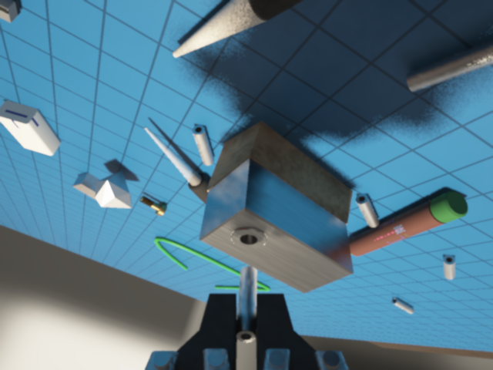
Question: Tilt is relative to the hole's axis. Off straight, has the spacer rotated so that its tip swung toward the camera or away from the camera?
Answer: Away from the camera
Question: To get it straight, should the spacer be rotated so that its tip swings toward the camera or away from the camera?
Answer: Toward the camera
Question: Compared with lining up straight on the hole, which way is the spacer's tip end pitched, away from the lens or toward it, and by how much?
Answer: Away from the lens, 14°
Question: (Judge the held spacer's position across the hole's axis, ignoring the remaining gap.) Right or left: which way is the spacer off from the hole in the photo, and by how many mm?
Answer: Right, 1 mm
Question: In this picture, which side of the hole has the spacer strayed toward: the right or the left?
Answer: It has strayed toward the right.
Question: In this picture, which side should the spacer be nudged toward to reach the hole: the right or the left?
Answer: It should be nudged toward the left.
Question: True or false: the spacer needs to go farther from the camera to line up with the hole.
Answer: False
